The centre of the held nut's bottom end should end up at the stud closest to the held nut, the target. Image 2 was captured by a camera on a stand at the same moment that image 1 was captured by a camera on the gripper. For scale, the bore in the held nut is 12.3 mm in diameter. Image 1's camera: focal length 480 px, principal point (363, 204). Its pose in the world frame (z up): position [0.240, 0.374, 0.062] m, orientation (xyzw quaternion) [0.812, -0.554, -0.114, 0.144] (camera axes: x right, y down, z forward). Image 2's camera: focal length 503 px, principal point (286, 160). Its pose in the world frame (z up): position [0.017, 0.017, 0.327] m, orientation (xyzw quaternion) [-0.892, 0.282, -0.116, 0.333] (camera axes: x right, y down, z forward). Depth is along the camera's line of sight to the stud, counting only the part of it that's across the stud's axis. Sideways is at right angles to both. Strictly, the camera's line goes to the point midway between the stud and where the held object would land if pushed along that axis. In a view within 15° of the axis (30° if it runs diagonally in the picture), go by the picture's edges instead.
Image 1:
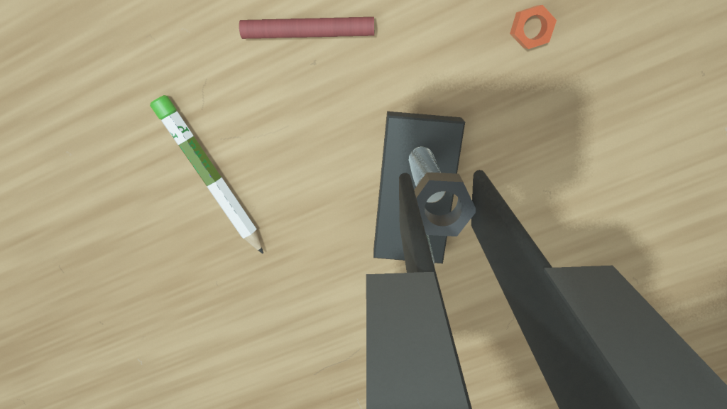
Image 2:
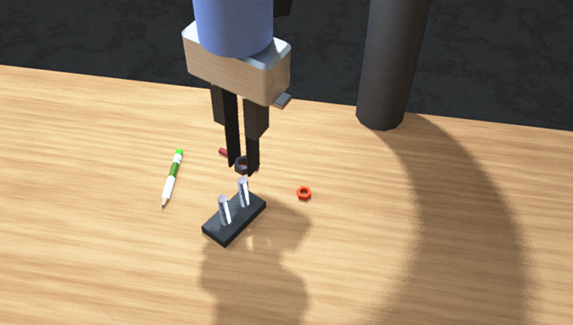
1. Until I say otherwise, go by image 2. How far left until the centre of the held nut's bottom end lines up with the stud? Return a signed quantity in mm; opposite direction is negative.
2.5
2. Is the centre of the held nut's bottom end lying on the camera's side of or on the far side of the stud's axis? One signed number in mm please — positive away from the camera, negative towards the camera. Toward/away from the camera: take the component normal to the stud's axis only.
1.3
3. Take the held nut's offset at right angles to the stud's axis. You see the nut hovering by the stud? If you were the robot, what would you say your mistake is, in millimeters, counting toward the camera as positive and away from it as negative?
-1.3 mm
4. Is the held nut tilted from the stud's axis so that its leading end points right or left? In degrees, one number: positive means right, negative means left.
0.0
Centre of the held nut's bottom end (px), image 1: (440, 199)
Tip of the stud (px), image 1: (431, 189)
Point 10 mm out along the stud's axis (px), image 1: (434, 198)
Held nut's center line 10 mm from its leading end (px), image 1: (443, 208)
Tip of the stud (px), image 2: (242, 179)
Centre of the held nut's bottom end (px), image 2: (244, 168)
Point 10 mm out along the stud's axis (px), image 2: (242, 174)
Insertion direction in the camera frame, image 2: [-0.02, 0.66, 0.75]
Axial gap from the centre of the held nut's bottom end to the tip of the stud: 17.8 mm
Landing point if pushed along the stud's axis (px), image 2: (244, 178)
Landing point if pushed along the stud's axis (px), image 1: (434, 183)
